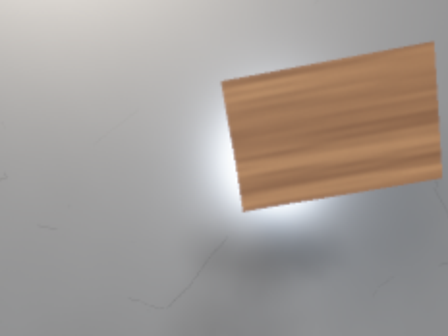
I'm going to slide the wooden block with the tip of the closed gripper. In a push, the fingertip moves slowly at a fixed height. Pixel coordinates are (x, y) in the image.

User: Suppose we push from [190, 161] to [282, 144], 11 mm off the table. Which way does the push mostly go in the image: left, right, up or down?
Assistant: right

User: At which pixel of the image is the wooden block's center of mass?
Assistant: [324, 135]

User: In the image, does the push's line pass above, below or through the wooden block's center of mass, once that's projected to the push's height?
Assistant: Through it

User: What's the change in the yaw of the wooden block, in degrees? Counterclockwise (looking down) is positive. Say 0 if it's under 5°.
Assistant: 0
